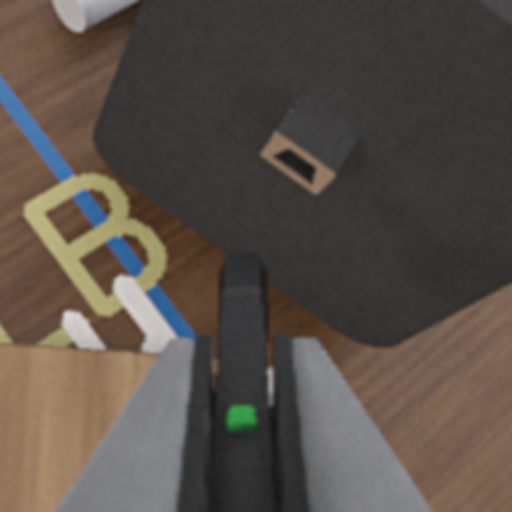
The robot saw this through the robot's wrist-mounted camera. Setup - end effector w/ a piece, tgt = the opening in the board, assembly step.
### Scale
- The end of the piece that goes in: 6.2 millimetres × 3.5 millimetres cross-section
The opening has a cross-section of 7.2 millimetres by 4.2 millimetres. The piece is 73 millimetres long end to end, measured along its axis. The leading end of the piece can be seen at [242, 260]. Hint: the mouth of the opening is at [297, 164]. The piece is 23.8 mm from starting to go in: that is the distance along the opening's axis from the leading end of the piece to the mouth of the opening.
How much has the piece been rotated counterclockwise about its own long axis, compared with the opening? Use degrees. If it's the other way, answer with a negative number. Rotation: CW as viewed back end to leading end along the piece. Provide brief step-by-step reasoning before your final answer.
Across its leading end, its midline runs from [221, 261] to [264, 260]
Matched to the opening, that would run from [222, 256] to [262, 265]
So it's rolled about 24° counterclockwise
Answer: 24
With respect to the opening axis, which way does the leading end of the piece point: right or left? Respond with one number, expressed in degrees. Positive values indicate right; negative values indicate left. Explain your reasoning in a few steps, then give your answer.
Leading end at [242, 260]
30 mm back along its center line: [242, 498]
If it were straight, that would be at [107, 468]
The difference has a component of 127.1 px right
At about 9.45 px/mm, that's 127.1 / 9.45 = 13.4 mm
Its back end leans asin(13.4 / 30) = 27° that way, so its leading end points left
Answer: -27
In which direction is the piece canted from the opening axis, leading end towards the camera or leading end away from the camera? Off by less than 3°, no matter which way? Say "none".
Away
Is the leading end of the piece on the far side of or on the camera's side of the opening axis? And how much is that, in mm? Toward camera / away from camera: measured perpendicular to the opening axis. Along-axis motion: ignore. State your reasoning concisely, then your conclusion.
Leading end at [242, 260], opening at [297, 164]
Gap along the axis ≈ 23.8 mm
Pushed straight in, it lands at [327, 130]
Its miss has a component of 44.9 px towards the camera
Scale that way ≈ 4.09 px/mm
Offset = 44.9 / 4.09 = 11.0 mm
Answer: Camera's side, 11.0 mm
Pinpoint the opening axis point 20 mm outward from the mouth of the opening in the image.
[230, 266]
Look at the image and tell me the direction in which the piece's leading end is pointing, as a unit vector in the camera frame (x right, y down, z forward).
[0.00, -0.80, 0.60]
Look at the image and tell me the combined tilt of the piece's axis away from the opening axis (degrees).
29°
